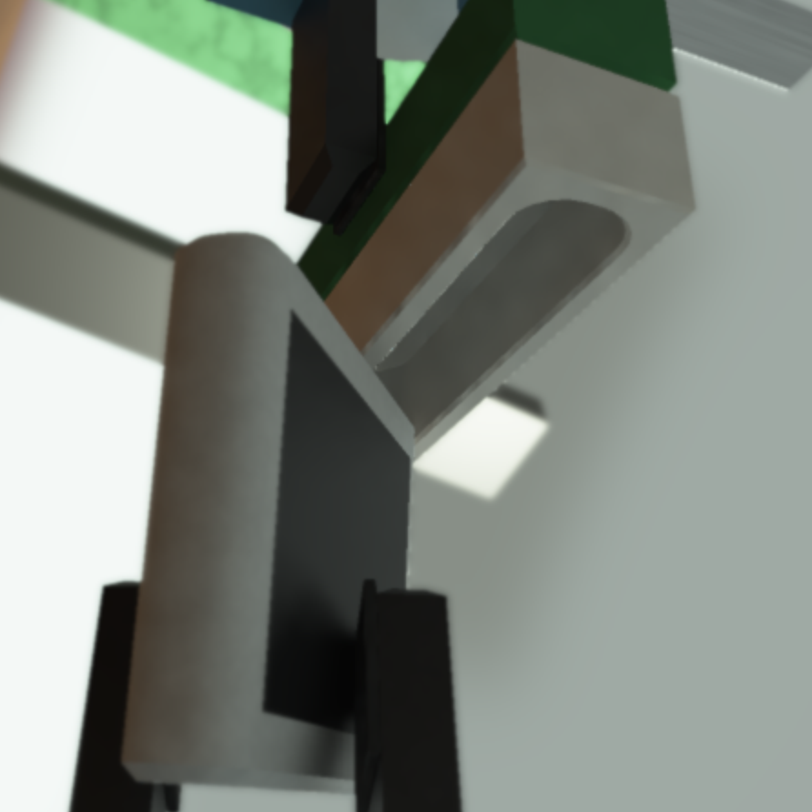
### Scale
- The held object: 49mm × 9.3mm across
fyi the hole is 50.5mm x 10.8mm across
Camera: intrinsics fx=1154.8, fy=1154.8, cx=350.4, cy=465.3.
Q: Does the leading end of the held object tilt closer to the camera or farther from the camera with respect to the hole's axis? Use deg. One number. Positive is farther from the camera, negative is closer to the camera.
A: -9
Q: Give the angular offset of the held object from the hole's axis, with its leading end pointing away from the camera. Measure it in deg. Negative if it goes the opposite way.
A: -9
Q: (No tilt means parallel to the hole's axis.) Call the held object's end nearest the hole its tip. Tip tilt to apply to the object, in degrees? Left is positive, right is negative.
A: +3°
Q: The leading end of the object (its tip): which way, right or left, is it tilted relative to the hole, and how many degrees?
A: Right, 3°
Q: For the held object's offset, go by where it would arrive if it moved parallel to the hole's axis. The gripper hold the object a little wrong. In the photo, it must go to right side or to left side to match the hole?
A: Right side
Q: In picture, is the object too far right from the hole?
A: No
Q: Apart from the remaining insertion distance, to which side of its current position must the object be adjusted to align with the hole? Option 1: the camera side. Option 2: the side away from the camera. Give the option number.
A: 2
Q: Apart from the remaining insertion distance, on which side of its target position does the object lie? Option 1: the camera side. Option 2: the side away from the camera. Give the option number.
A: 1
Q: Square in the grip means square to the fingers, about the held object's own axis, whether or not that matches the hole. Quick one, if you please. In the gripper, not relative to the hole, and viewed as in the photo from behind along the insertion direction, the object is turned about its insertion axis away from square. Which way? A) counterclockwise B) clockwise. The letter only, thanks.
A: A
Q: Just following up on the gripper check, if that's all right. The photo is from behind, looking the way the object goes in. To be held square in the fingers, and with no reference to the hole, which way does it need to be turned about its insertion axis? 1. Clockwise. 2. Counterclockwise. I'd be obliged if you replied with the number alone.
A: 1
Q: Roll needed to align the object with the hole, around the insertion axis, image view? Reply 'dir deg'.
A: cw 39
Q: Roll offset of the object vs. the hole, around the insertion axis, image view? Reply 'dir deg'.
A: ccw 39
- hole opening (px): [451, 352]
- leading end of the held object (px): [316, 348]
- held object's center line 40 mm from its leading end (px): [287, 790]
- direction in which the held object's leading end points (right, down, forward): [0.05, -0.96, 0.28]
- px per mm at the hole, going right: 9.9
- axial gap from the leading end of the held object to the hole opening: 4 mm
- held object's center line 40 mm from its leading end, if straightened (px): [305, 783]
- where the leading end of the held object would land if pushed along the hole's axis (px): [317, 313]
